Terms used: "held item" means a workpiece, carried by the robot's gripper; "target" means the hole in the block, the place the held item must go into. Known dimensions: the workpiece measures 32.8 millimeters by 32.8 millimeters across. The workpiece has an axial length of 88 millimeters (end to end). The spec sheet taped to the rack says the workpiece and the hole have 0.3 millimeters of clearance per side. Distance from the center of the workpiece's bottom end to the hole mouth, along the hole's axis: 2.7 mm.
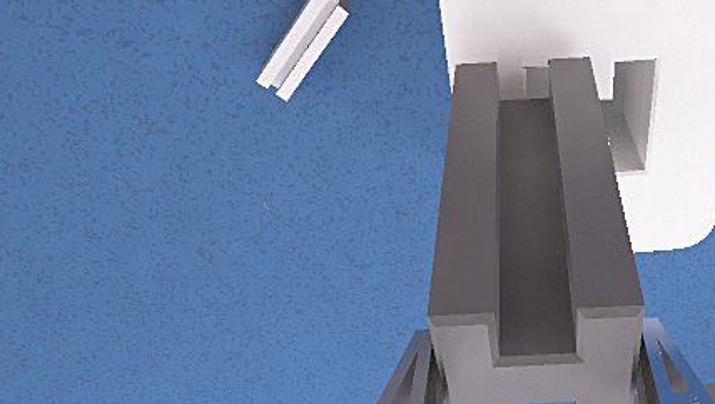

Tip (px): (525, 118)
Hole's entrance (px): (590, 124)
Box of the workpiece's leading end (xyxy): [462, 61, 584, 169]
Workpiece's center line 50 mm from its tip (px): (532, 239)
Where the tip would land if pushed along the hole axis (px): (524, 113)
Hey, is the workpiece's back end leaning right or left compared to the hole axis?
Left
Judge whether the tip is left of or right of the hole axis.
Left
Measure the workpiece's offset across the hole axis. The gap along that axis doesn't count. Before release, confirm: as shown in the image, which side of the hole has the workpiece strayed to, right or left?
Left
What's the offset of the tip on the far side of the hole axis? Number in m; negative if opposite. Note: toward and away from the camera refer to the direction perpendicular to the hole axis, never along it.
-0.0082
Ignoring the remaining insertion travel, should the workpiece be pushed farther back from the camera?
Yes.
